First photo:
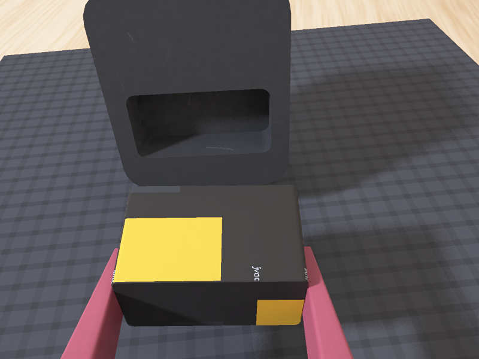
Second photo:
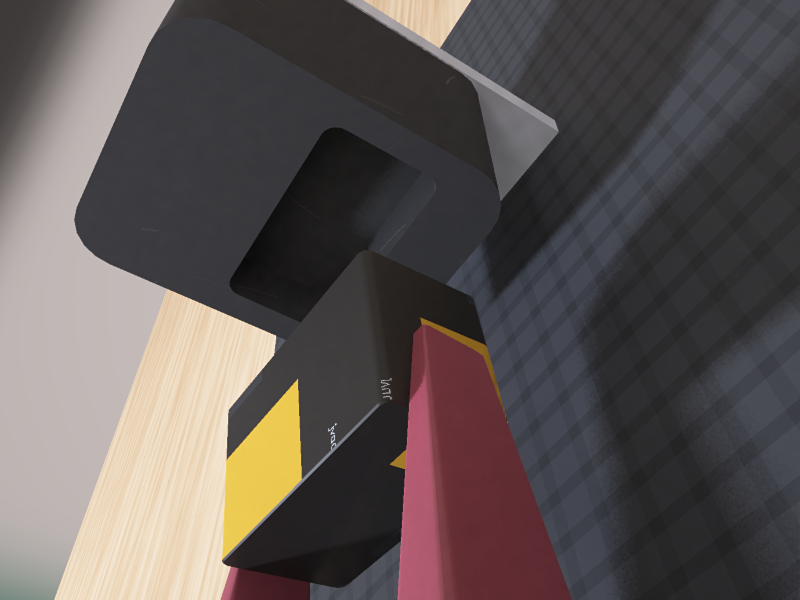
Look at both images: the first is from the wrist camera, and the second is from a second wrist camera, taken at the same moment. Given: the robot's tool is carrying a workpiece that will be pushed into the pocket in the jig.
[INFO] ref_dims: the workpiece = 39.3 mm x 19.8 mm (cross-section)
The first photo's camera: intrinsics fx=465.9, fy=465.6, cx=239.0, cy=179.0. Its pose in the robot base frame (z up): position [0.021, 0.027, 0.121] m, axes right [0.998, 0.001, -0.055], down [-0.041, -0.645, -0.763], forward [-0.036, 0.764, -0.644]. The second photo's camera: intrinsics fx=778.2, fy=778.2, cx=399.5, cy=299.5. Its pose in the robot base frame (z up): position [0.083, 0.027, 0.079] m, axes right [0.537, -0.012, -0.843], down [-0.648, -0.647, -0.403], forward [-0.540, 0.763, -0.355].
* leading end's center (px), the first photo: x=215, y=211
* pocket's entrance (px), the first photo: x=201, y=125
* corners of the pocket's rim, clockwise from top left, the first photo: x=123, y=96, x=270, y=88, x=271, y=152, x=139, y=158
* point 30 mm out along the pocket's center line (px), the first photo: x=194, y=190
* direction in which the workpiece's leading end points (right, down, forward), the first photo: [-0.01, -0.74, 0.67]
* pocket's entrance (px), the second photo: x=328, y=238
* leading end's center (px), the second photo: x=345, y=358
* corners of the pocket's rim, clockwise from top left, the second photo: x=329, y=120, x=442, y=183, x=326, y=333, x=224, y=288
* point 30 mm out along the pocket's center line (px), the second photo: x=318, y=348
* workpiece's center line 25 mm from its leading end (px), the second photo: x=360, y=504
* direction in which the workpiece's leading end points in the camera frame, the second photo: [-0.12, -0.69, 0.71]
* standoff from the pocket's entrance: 35.6 mm
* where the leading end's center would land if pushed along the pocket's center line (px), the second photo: x=352, y=224
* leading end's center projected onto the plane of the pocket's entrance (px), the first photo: x=218, y=130
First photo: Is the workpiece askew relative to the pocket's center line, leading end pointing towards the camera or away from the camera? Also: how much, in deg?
towards, 7°
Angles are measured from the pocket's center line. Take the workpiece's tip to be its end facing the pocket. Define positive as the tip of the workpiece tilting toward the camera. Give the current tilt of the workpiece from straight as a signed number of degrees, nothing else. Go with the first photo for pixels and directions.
7
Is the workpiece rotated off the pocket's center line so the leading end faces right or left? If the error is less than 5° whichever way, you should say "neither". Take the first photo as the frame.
neither
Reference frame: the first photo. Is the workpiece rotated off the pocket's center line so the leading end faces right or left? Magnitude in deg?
left, 1°
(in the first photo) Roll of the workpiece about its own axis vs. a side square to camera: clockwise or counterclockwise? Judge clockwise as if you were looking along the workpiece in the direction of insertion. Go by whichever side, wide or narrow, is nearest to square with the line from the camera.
counterclockwise
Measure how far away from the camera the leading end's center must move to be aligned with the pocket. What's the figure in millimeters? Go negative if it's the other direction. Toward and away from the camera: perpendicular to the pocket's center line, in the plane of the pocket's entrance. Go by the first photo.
-1.5
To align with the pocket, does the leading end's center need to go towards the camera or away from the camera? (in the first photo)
towards
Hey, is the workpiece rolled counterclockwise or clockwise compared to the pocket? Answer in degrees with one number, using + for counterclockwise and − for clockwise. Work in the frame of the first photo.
-3
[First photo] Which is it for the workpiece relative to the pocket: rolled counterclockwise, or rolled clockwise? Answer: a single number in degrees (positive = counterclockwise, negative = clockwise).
-3
